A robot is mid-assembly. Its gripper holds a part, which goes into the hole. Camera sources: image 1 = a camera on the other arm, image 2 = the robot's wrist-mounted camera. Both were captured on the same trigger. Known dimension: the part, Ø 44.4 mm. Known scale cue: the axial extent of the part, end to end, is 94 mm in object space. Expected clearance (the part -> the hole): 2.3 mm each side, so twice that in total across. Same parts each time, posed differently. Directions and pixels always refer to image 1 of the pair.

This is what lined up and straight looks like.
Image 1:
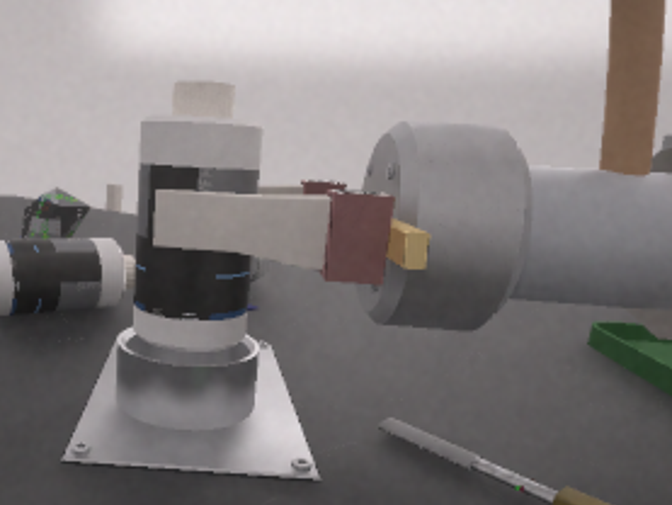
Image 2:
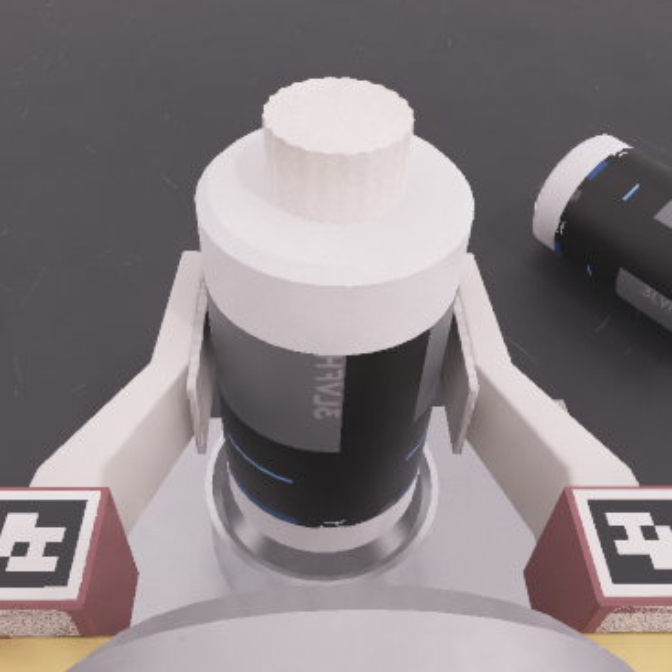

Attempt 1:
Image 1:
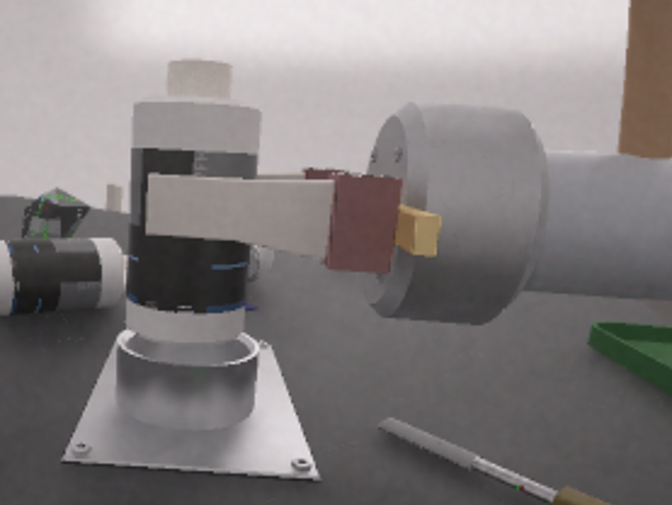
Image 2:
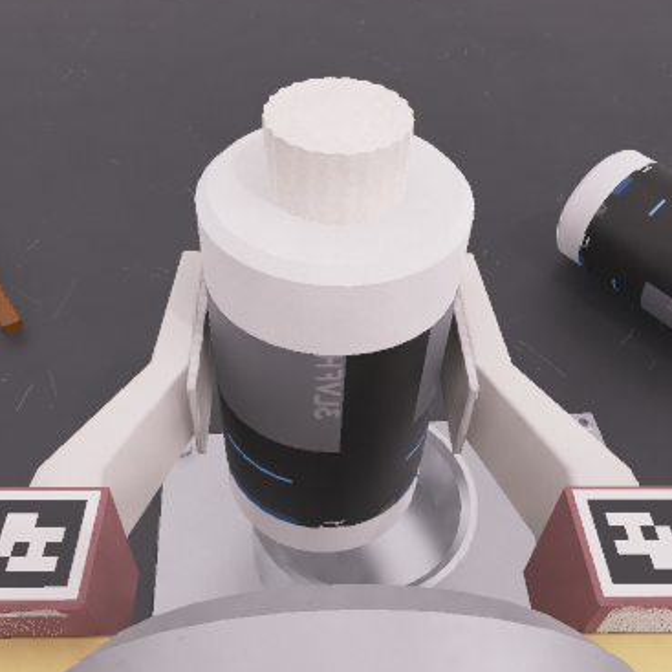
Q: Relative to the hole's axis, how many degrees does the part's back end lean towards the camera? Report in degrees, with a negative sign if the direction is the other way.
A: 0
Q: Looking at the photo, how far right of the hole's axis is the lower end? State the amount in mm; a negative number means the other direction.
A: -2
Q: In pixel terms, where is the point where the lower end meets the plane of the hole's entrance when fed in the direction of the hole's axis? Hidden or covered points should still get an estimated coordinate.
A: (182, 349)

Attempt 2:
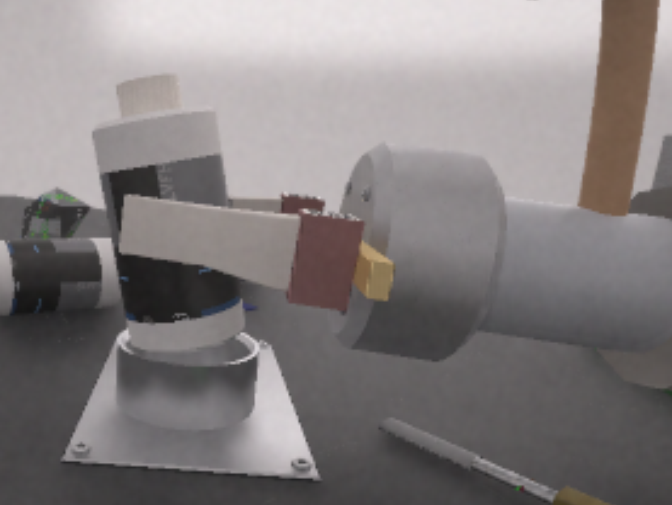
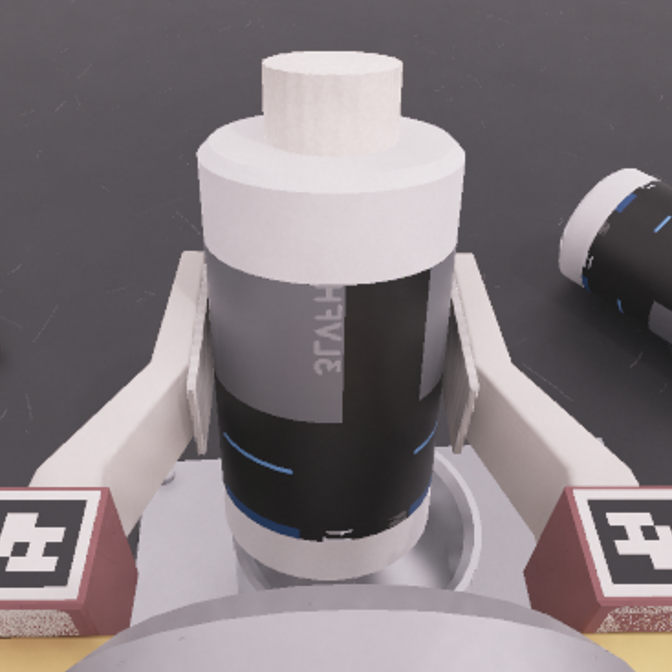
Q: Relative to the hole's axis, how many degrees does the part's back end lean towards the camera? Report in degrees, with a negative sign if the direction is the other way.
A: 0
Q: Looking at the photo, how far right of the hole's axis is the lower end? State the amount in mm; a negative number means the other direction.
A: 0
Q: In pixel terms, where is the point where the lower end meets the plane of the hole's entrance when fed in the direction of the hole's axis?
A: (187, 346)

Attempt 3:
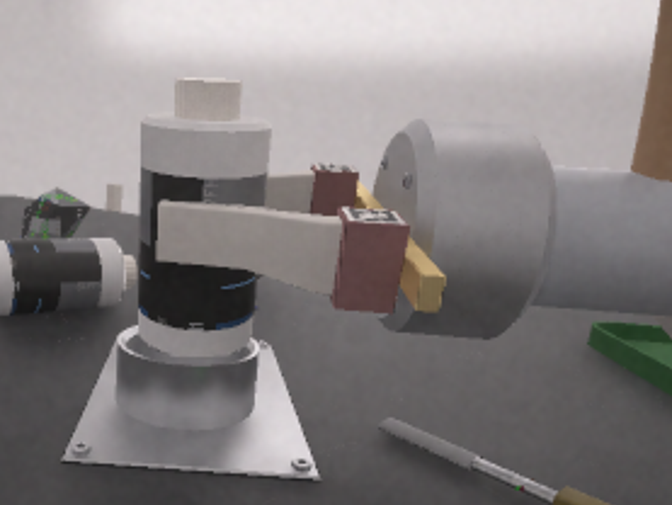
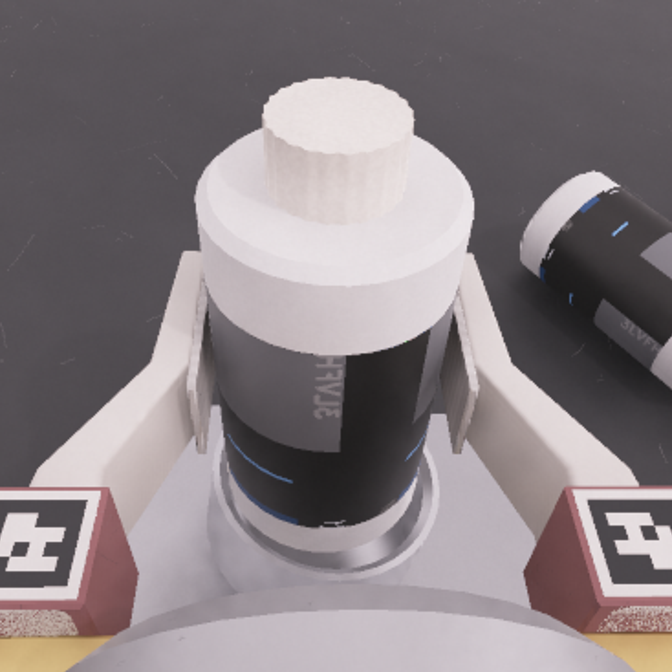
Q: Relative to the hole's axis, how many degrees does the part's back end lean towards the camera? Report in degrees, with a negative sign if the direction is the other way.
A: 9
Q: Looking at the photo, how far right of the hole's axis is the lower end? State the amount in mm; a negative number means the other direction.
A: 2
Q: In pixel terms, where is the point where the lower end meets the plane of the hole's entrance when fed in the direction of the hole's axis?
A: (193, 343)

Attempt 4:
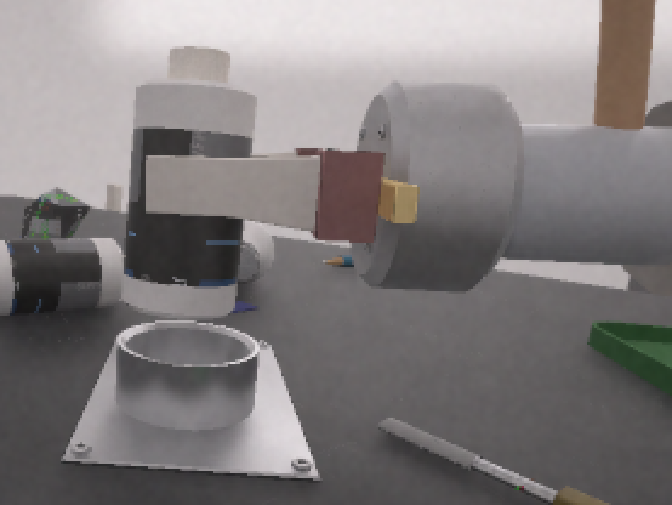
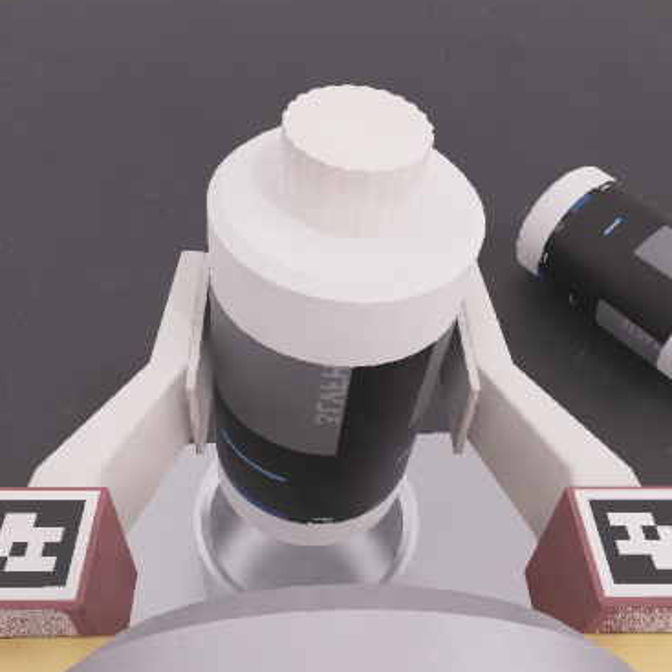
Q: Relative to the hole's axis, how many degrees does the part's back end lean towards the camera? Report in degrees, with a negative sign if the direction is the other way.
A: -2
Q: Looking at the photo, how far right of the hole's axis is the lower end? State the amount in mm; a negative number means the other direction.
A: -5
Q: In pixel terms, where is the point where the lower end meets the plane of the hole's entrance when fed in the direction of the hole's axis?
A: (175, 340)
